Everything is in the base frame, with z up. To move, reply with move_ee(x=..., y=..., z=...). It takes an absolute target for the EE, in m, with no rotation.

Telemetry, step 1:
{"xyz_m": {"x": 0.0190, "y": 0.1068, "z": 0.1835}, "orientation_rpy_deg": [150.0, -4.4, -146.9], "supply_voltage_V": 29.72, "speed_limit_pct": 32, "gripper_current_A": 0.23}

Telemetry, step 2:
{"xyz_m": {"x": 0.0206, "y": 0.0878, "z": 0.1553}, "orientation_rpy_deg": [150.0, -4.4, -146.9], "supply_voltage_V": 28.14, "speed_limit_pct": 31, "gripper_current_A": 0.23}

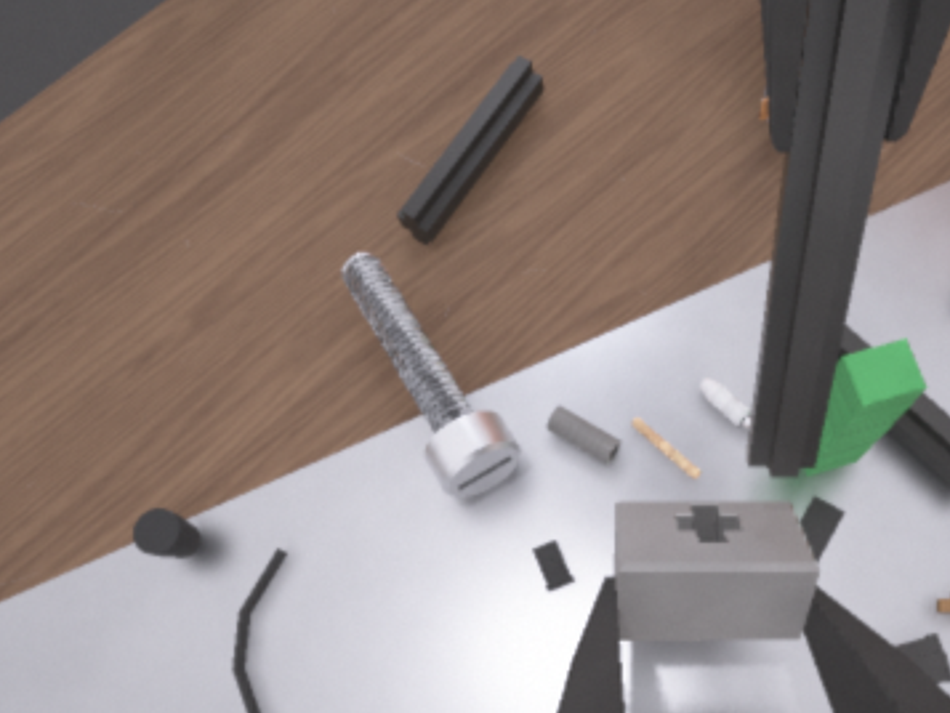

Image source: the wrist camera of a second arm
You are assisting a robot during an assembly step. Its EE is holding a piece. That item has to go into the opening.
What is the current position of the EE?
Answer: {"x": 0.0206, "y": 0.0878, "z": 0.1553}

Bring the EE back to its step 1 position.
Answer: move_ee(x=0.0190, y=0.1068, z=0.1835)
